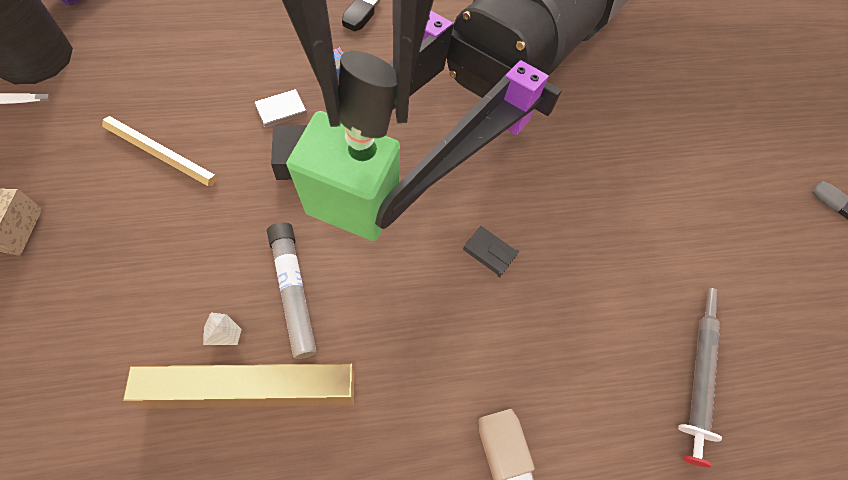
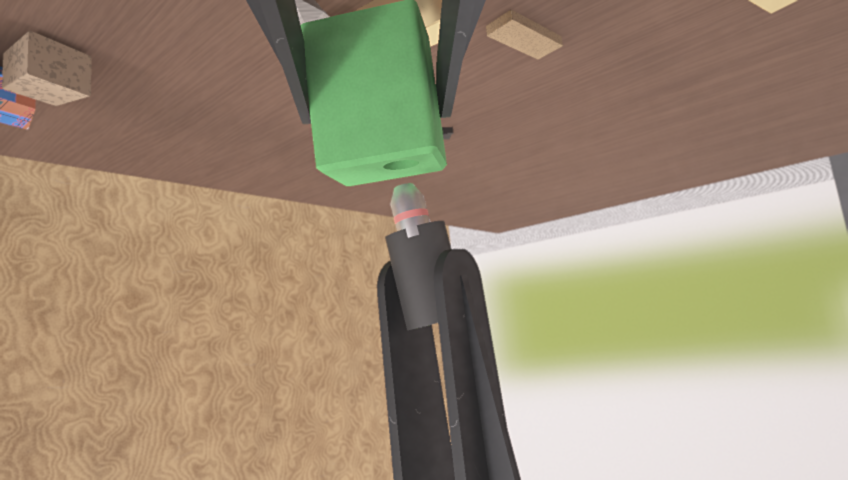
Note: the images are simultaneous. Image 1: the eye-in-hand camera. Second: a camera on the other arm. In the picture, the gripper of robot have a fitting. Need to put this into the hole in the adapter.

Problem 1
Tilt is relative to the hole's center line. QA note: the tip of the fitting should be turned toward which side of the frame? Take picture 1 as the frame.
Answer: Right

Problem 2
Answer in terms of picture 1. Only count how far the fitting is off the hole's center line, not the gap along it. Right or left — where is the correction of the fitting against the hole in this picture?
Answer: Right

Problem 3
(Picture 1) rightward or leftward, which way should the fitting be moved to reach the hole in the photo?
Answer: rightward

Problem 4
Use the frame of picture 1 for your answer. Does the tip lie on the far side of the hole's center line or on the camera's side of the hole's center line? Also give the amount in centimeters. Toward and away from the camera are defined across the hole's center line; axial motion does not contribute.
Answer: Camera's side, 0.13 cm
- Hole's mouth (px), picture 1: (362, 148)
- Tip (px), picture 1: (358, 143)
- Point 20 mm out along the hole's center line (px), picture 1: (359, 120)
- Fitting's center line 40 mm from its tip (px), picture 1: (368, 77)
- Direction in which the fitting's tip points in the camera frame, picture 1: [-0.20, 0.35, 0.92]
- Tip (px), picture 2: (403, 186)
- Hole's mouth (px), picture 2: (401, 165)
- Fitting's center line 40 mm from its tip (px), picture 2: (434, 309)
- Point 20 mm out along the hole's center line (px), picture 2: (409, 227)
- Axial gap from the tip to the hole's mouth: 0.67 cm
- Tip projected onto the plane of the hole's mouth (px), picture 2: (401, 166)
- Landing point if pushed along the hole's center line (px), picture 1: (359, 151)
